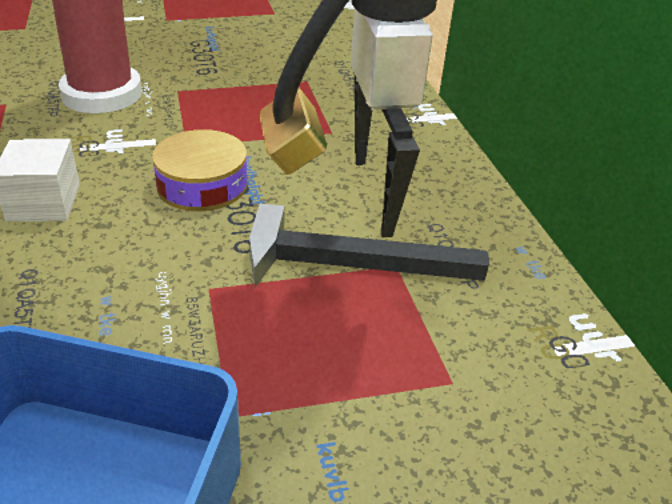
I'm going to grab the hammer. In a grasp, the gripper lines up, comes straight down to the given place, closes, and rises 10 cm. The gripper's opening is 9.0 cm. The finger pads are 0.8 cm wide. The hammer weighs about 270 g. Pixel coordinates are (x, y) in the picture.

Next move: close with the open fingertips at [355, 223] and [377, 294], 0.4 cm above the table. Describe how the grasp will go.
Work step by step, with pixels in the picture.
Way in: clear.
The fingers overlap it by 1.2 cm from their tips.
Width at the pads: 2.1 cm
Once gripped, the pads press on it about 15° from head-on.
Weight: about 270 g
Center of mass: [279, 240], 7.3 cm horizontally from the middle of where it's gripped
That's more twist than the pads can resist.
Answer: It swings in the fingers, since they grip too far from its center of mass.
